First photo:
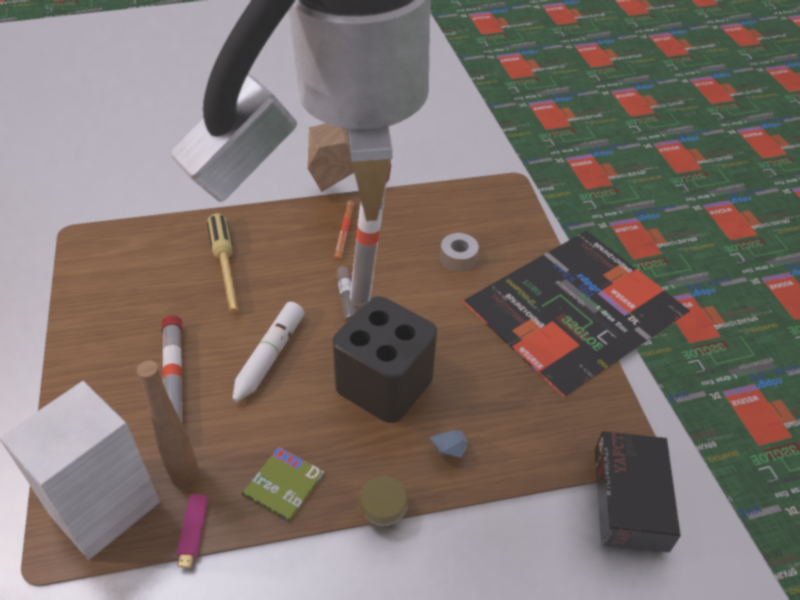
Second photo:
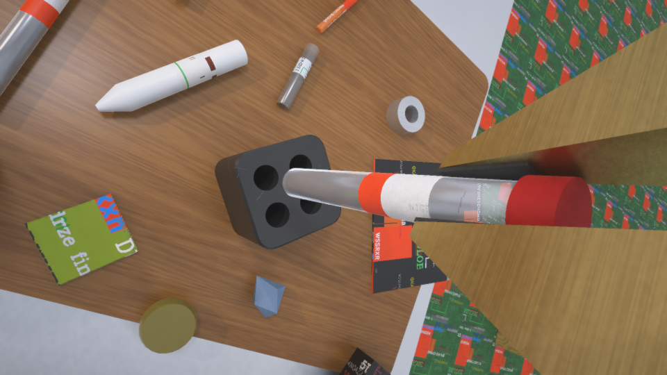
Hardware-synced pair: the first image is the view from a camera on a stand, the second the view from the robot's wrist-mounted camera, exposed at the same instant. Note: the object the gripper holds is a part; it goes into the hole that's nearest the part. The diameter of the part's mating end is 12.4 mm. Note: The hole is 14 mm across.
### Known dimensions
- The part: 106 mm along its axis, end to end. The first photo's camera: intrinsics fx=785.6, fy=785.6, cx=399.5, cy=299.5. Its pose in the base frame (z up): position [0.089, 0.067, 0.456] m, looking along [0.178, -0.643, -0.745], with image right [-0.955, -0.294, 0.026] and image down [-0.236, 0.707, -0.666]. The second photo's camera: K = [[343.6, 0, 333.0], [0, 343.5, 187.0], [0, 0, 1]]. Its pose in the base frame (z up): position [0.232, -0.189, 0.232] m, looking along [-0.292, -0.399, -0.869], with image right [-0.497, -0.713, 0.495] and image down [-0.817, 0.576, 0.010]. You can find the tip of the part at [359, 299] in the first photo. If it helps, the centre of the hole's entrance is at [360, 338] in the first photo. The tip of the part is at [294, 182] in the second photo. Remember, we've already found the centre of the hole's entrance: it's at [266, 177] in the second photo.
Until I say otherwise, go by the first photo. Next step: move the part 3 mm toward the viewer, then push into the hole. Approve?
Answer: Not yet. That move goes the wrong way. Tilt the part's tail end 6° to the left, pivoting on its tip. Move the part 3 mm away from the viewer. Then guide it straight in.
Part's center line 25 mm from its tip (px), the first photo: [363, 271]
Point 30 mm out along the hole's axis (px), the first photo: [359, 308]
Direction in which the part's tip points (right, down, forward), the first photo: [-0.12, 0.66, 0.74]
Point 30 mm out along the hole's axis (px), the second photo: [287, 176]
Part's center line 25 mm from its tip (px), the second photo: [326, 186]
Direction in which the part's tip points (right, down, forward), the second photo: [-0.56, -0.07, 0.83]
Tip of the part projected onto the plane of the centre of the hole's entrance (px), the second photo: [263, 182]
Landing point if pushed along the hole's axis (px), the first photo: [360, 341]
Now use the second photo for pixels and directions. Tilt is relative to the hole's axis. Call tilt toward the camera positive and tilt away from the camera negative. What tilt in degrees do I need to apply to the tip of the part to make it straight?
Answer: -4°
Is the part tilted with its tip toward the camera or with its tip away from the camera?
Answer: It's tilted 4° with its tip toward the camera.
